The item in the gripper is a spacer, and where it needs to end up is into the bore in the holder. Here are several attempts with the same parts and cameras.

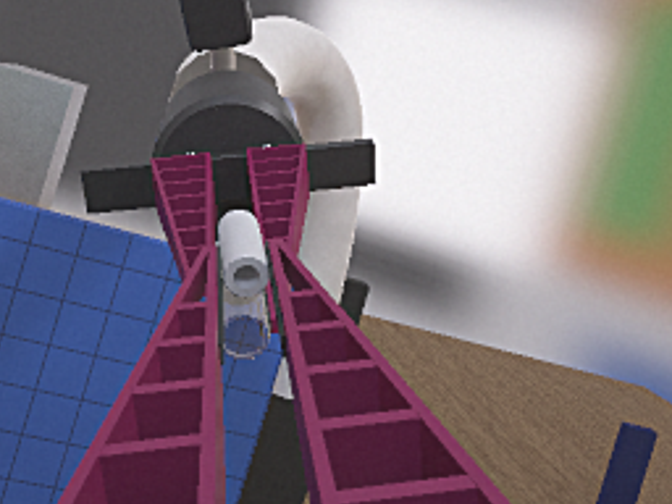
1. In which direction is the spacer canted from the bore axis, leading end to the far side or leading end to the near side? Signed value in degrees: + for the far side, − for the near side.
0
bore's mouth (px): (243, 337)
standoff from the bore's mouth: 4.6 mm

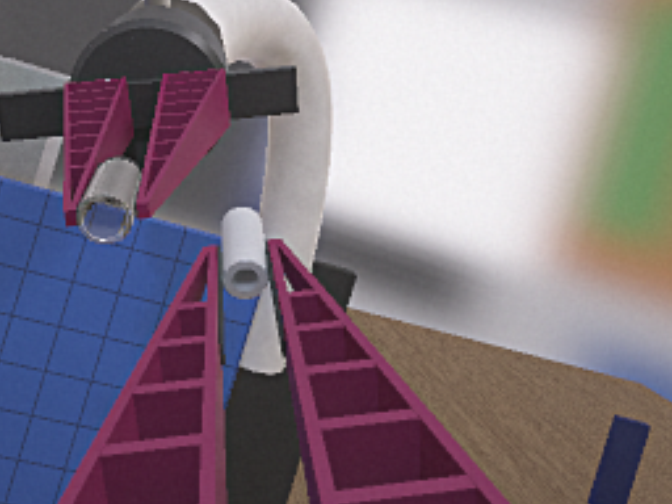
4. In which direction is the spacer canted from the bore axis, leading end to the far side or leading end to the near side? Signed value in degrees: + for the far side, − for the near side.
-4
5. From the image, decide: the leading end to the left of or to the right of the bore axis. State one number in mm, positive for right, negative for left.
33.8
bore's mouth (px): (104, 219)
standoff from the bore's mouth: 9.0 mm

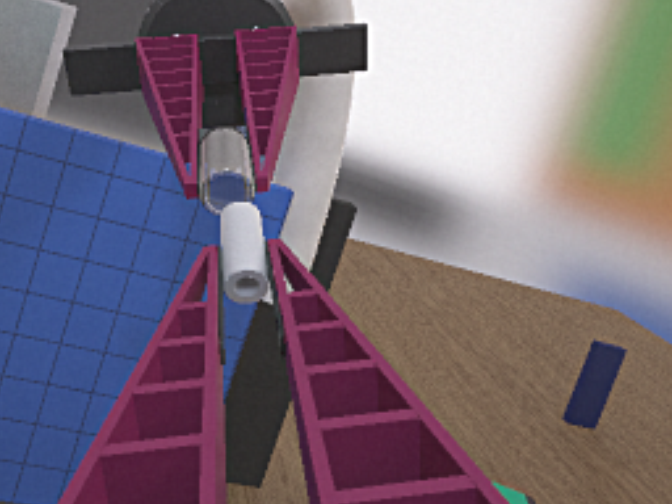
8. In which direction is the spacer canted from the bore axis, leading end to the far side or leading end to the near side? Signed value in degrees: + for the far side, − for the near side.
-7
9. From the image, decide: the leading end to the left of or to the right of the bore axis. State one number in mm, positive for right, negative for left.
2.7
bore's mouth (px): (227, 194)
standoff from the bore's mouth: 11.3 mm

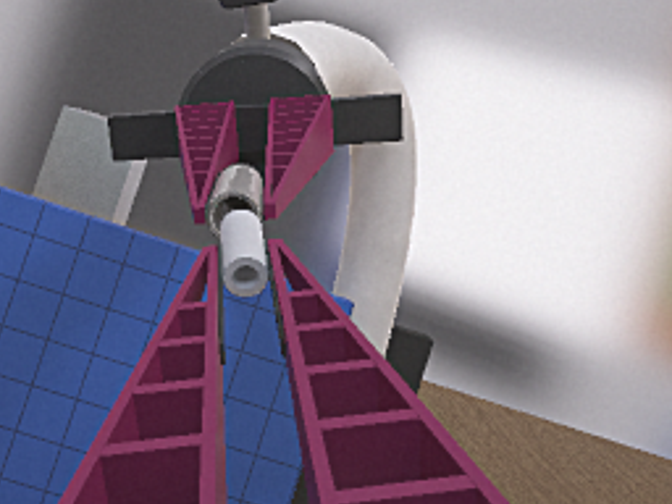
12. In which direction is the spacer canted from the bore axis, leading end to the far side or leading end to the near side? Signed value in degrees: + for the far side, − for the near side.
-4
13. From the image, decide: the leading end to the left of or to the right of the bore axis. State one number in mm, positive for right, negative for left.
2.5
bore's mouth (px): (233, 217)
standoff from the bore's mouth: 9.5 mm

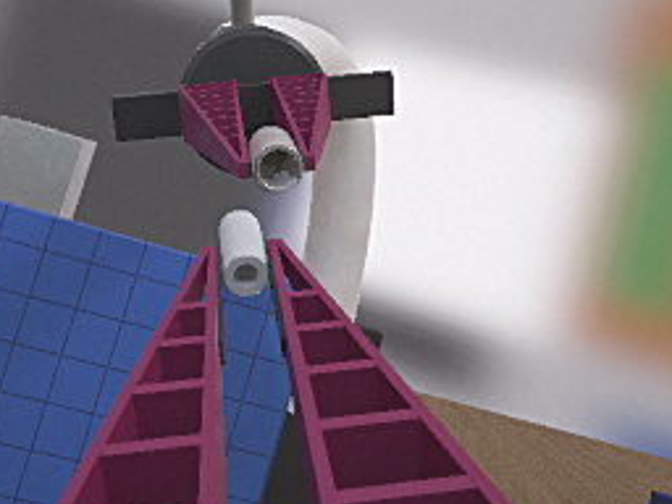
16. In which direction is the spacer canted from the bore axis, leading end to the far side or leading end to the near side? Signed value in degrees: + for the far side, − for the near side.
-5
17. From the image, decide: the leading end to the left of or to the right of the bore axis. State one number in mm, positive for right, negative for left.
-13.1
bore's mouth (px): (278, 169)
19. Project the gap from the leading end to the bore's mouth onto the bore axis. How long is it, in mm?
Unclear when looking along the axis: about 14 to 33 mm. A look from the side would help.

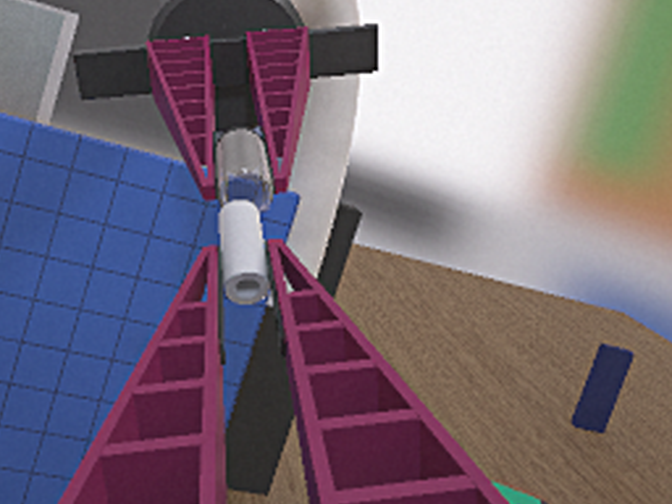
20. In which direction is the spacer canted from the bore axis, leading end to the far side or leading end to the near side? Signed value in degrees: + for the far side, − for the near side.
-10
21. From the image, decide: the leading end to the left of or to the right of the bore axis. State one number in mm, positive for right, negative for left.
-2.2
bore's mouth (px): (245, 195)
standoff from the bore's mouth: 9.0 mm

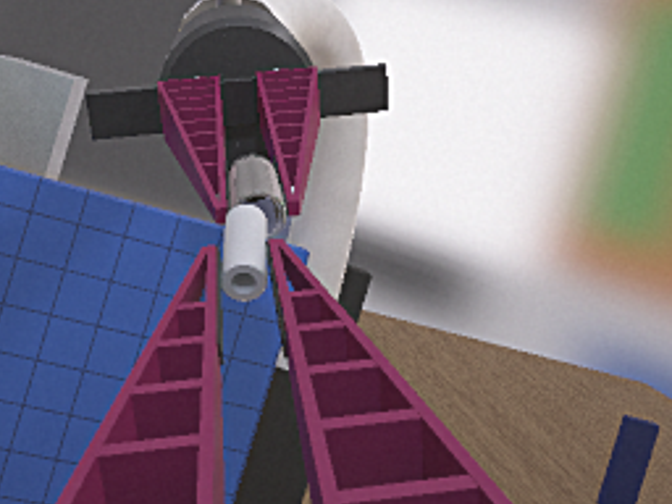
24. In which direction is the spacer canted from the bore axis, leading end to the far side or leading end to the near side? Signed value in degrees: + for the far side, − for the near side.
-7
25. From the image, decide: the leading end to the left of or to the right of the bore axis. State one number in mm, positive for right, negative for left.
-3.3
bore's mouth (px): (258, 217)
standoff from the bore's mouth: 5.9 mm
